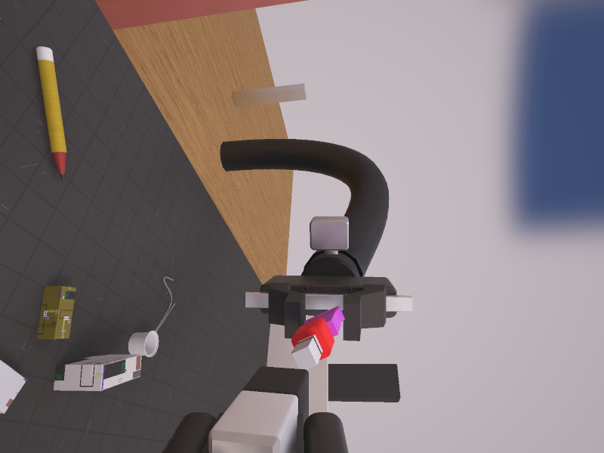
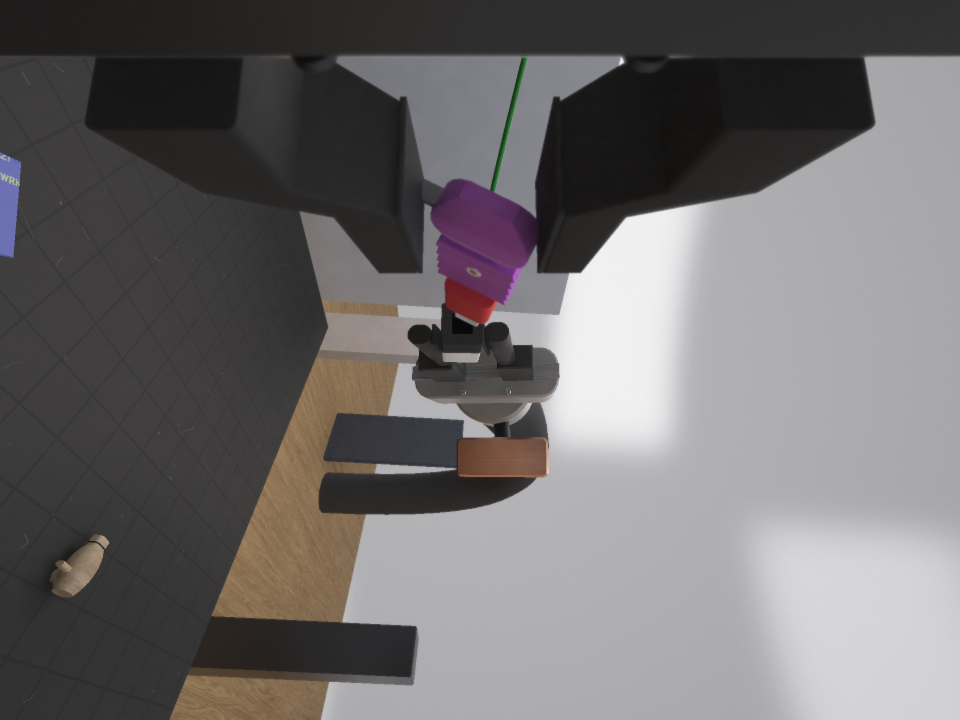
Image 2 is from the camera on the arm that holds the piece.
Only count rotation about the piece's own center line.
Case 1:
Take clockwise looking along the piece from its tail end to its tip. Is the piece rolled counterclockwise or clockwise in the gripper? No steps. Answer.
clockwise

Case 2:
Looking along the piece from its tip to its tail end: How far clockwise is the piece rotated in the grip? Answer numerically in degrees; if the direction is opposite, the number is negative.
-26

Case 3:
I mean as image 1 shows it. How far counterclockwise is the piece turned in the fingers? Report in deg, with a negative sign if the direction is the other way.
+26
